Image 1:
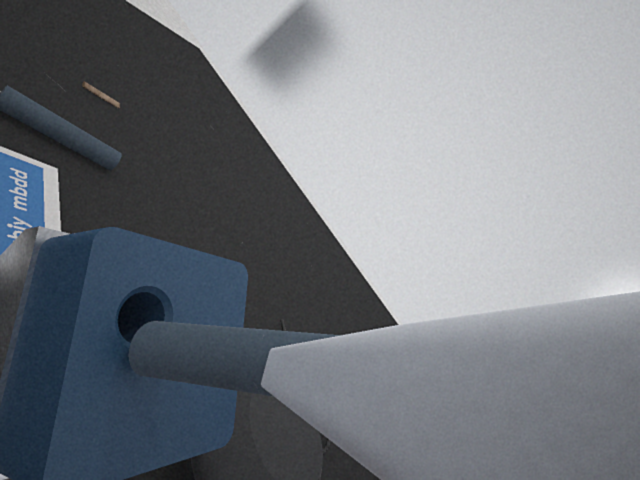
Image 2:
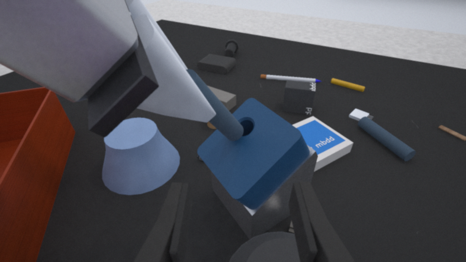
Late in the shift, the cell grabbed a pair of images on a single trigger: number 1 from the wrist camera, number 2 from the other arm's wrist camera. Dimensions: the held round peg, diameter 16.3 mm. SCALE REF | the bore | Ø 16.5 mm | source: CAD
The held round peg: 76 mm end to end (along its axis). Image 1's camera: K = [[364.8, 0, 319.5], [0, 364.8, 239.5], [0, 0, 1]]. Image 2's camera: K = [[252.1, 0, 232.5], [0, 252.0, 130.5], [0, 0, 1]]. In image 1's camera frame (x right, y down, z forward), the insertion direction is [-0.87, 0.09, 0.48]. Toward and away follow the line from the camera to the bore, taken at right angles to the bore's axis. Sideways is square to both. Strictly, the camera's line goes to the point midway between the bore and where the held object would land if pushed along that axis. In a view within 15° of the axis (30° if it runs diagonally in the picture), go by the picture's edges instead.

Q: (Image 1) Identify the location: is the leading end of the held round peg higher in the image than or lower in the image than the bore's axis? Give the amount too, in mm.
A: Lower, 9.0 mm
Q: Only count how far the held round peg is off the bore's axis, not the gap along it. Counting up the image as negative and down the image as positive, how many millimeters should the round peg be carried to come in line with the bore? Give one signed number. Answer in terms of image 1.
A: -9.0 mm
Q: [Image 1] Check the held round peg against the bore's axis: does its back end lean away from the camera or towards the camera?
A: Away
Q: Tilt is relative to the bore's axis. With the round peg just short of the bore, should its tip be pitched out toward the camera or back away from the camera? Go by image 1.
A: Back away from the camera
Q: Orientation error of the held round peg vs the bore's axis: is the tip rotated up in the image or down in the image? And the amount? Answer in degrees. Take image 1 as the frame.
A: Up, 2°
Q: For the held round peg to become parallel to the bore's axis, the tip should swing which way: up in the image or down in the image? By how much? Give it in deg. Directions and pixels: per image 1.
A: Down, 2°
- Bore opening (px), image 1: x=146, y=317
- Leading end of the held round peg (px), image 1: x=151, y=348
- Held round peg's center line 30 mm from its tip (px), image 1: x=233, y=357
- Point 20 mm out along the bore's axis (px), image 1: x=190, y=318
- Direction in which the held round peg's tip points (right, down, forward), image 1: [-0.92, 0.03, 0.38]
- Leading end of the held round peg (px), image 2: x=234, y=132
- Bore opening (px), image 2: x=243, y=126
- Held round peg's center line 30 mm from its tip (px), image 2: x=218, y=115
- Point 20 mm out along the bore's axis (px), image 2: x=233, y=114
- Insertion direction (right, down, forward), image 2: [0.44, 0.49, 0.75]
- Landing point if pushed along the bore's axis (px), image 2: x=236, y=134
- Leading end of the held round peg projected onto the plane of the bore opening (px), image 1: x=142, y=347
